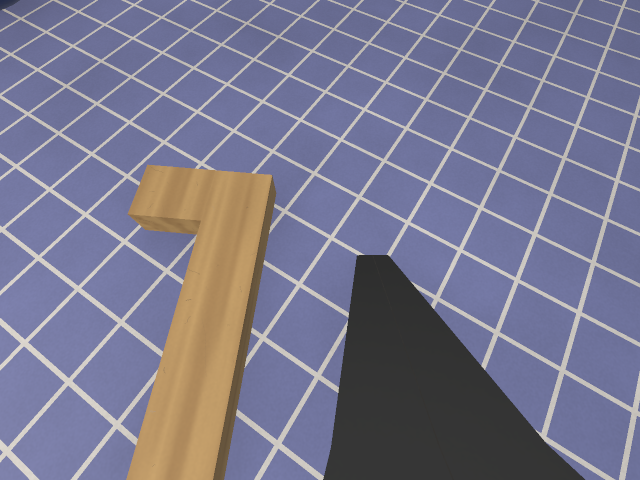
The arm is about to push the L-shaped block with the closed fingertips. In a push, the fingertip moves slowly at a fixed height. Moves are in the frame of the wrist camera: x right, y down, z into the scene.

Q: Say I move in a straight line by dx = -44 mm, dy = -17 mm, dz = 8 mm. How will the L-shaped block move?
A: It slides, and turns counterclockwise by about 15° (seen from above).
